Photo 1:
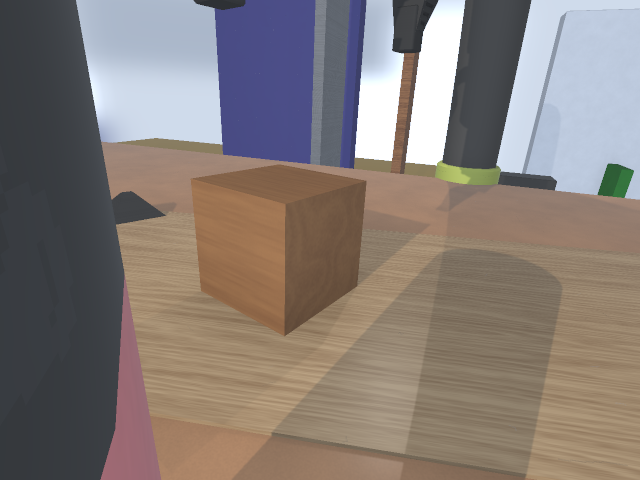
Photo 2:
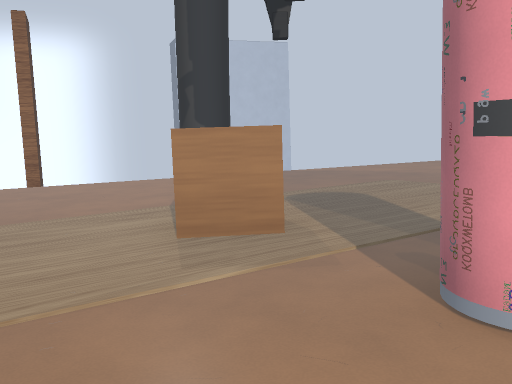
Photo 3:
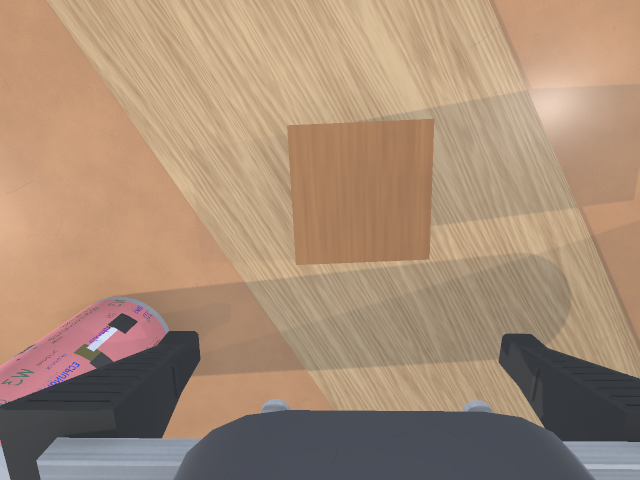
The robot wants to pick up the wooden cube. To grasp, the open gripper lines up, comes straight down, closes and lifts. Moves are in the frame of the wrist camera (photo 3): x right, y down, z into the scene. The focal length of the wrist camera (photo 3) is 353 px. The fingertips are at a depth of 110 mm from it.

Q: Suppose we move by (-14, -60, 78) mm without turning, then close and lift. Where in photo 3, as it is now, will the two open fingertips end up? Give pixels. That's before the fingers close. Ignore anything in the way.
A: (222, 188) and (397, 190)

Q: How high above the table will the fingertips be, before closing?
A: 34 mm

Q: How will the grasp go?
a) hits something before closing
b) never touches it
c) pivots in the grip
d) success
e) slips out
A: a

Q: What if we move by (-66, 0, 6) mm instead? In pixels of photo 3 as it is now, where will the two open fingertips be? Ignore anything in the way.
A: (2, 341) and (287, 343)

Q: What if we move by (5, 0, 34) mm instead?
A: (240, 321) and (468, 322)

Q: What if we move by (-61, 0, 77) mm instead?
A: (134, 302) and (310, 303)

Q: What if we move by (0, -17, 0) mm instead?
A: (200, 292) and (499, 295)
